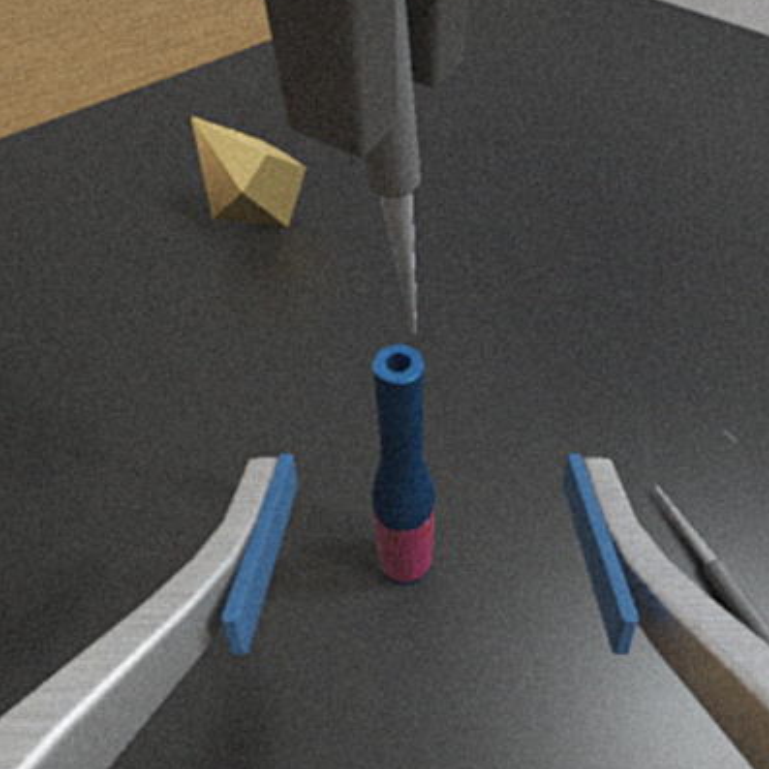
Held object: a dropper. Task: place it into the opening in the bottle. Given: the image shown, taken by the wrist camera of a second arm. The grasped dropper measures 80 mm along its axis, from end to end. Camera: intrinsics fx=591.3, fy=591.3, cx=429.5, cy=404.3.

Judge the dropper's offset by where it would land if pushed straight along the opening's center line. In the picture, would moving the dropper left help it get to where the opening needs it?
Yes

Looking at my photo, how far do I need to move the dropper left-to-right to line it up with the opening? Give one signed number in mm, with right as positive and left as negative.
-4 mm

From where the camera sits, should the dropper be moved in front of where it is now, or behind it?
behind

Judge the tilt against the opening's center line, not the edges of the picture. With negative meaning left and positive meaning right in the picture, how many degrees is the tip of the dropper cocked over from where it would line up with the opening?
5°

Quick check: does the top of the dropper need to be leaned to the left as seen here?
No.

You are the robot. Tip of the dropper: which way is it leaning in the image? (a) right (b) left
a

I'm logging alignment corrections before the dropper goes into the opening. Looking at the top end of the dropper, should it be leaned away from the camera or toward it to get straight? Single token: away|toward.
away
